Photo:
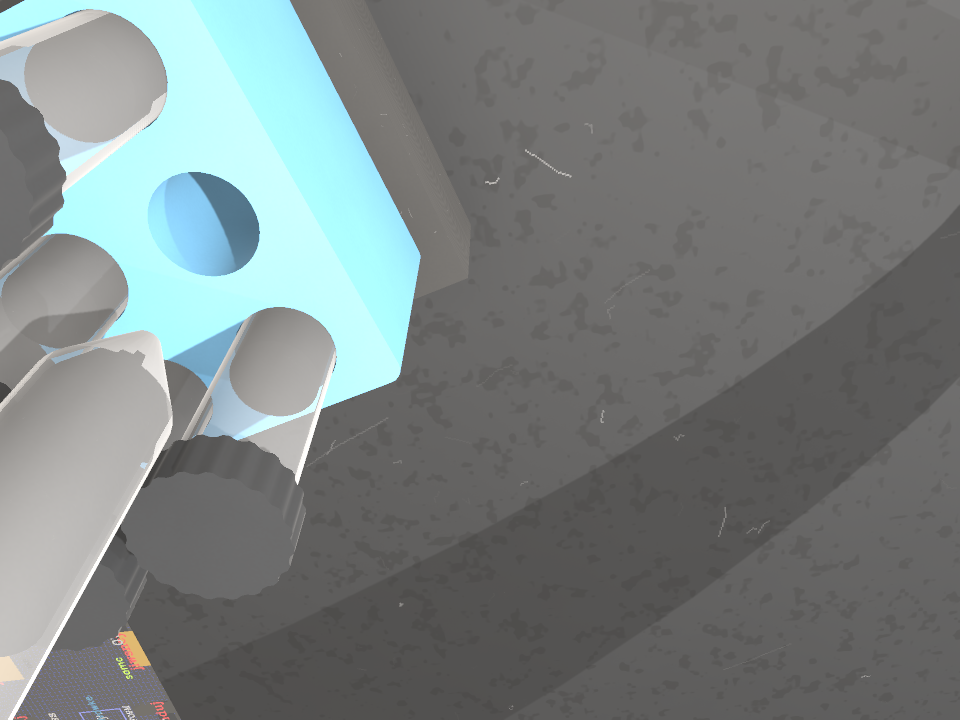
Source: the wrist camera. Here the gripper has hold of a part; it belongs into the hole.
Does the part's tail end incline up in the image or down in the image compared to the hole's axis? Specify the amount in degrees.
0°

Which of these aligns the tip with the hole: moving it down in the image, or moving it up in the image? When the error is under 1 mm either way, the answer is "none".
Up

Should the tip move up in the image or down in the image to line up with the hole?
Up

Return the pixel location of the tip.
[145, 344]

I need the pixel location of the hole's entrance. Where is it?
[203, 225]

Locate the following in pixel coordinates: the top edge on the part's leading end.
[141, 330]

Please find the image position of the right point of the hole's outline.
[259, 225]

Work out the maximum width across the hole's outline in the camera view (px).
118

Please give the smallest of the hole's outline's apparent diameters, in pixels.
97

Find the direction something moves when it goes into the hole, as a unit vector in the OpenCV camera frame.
[0.00, -0.52, 0.85]

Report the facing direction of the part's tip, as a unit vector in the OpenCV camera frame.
[0.00, -0.52, 0.85]

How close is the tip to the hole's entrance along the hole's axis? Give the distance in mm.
42.0 mm

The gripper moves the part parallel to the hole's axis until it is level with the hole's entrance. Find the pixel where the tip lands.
[201, 263]
